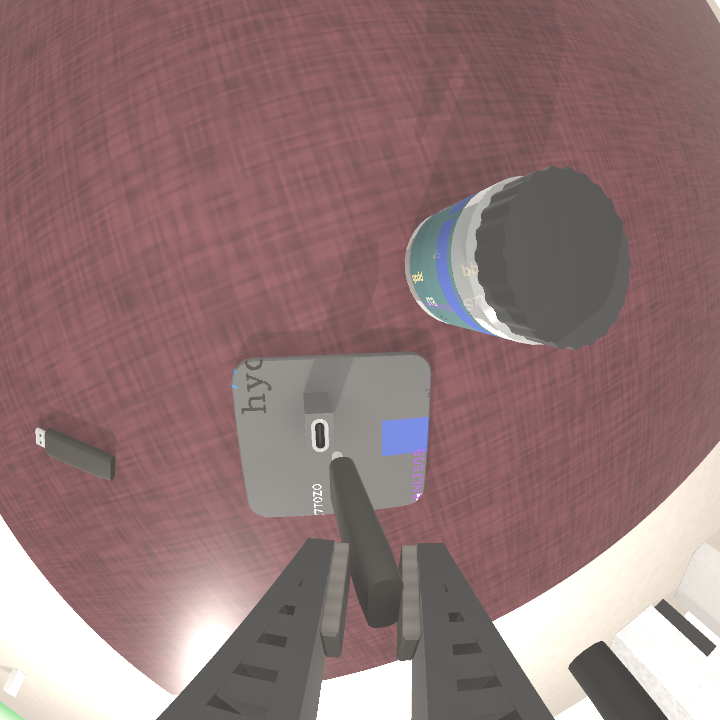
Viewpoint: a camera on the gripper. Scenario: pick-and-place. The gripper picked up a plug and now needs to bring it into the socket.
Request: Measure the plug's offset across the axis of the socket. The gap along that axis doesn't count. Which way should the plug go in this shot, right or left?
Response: It should go left.

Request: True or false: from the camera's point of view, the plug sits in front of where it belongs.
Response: True

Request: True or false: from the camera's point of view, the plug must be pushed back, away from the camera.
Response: True

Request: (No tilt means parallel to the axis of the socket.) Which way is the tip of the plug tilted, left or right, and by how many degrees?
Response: Left, 2.0 degrees
